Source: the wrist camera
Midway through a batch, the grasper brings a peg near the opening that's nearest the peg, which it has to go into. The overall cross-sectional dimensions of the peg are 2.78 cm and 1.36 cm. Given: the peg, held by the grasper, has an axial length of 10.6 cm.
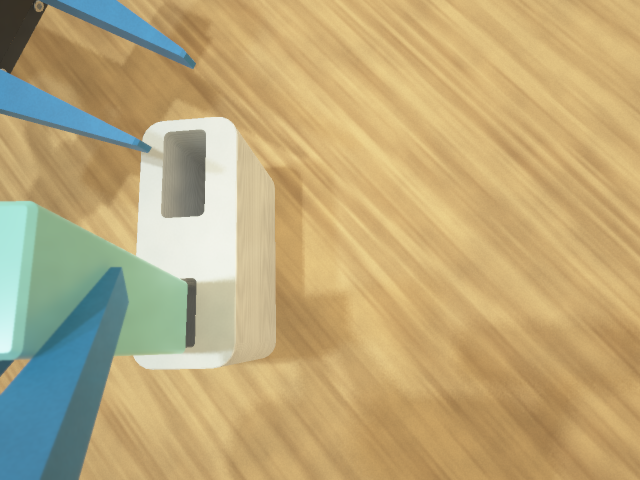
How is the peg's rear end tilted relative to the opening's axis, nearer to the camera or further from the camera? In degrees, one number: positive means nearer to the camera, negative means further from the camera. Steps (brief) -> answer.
If it were straight, the peg would be seen about 24° from end-on
It's seen about 17° from end-on
Its rear end leans 24 - 17 = 7° nearer to the camera, so its tip points further from the camera
=> 7
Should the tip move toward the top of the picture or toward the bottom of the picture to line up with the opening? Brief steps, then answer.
Tip at [169, 317], opening at [179, 312]
Gap along the axis ≈ 9.6 mm
Pushed straight in, it lands at [179, 318]
Its miss has a component of 5.4 px toward the bottom of the picture
Scale that way ≈ 2.5 px/mm
Offset = 5.4 / 2.5 = 2.2 mm
=> up
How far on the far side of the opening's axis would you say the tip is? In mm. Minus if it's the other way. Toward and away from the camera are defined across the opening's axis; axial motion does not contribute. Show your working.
Tip at [169, 317], opening at [179, 312]
Gap along the axis ≈ 9.6 mm
Pushed straight in, it lands at [179, 318]
Its miss has a component of 0.9 px nearer to the camera
Scale that way ≈ 2.34 px/mm
Offset = 0.9 / 2.34 = 0.4 mm
=> -0.4
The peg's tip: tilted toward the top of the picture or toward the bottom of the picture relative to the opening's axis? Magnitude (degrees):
down, 2°
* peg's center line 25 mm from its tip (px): [147, 312]
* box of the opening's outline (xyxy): [161, 277, 196, 348]
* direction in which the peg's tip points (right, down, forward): [-0.01, 0.22, 0.97]
